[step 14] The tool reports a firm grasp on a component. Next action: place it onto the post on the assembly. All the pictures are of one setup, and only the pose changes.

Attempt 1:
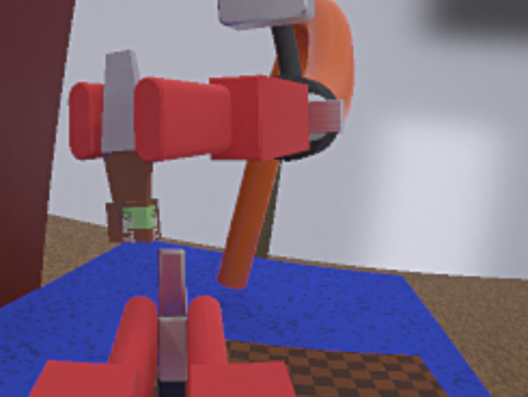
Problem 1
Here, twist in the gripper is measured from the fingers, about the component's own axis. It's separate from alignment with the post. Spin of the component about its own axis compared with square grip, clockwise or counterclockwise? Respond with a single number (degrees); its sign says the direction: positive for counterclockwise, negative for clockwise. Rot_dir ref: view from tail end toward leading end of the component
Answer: +9
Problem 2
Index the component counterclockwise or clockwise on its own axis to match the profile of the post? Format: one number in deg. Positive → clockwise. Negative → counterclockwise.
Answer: -20
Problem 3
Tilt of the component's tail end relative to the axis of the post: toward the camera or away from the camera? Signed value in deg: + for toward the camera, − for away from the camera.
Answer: -5
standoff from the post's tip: 2.8 mm

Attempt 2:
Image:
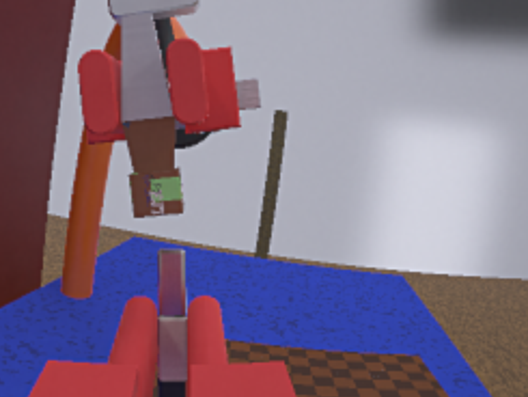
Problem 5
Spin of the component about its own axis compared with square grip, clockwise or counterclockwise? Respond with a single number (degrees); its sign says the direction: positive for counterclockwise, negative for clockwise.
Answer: 0
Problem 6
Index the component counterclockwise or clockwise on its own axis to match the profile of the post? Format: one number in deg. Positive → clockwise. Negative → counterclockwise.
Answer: -2
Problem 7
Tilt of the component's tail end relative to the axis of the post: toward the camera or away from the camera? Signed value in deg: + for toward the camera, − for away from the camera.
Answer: 0
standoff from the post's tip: 12.1 mm
